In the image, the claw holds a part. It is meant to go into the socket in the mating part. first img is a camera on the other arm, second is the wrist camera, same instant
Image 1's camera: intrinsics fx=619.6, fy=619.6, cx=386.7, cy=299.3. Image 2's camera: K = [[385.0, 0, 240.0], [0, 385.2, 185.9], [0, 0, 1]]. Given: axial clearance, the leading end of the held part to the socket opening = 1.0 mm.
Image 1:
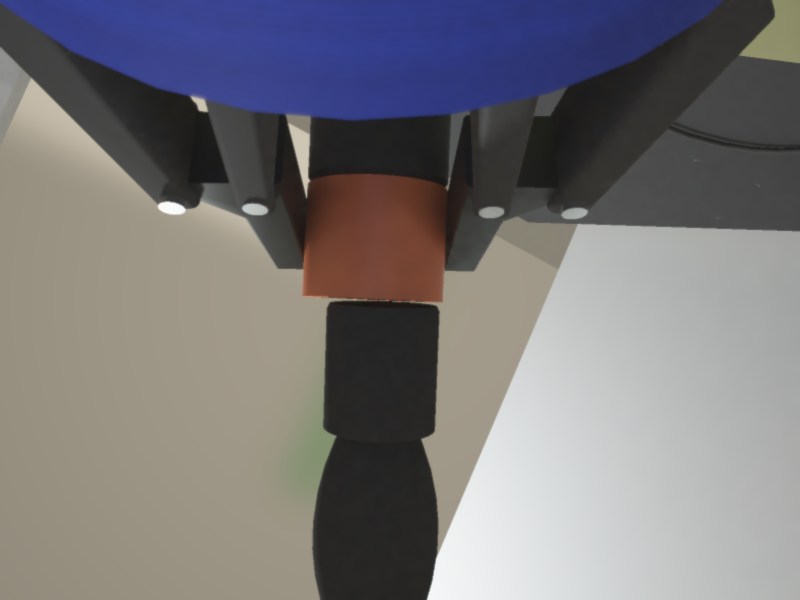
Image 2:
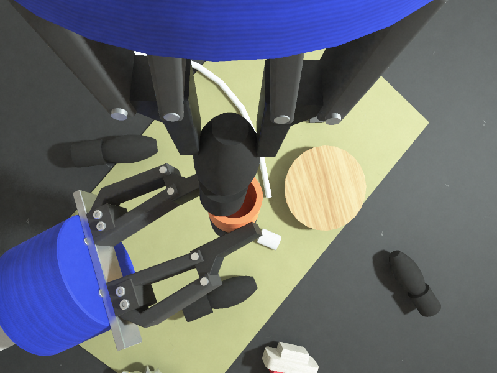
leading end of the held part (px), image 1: (383, 304)
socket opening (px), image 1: (372, 299)
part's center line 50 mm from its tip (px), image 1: (375, 523)
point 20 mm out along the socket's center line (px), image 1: (368, 385)
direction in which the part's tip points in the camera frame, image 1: [0.03, -1.00, -0.06]
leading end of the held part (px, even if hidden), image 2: (222, 195)
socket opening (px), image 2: (233, 196)
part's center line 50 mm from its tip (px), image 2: (226, 160)
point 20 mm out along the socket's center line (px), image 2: (234, 185)
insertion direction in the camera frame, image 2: [-0.02, 0.29, 0.96]
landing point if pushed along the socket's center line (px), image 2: (222, 195)
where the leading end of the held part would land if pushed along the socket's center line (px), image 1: (383, 299)

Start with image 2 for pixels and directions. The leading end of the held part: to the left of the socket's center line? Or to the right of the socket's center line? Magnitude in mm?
left, 6.6 mm

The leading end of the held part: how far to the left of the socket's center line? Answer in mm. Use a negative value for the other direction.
6.6

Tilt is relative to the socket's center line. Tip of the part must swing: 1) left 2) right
2

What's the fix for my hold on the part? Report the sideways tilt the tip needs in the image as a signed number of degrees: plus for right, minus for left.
3°

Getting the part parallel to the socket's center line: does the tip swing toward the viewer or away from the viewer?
away
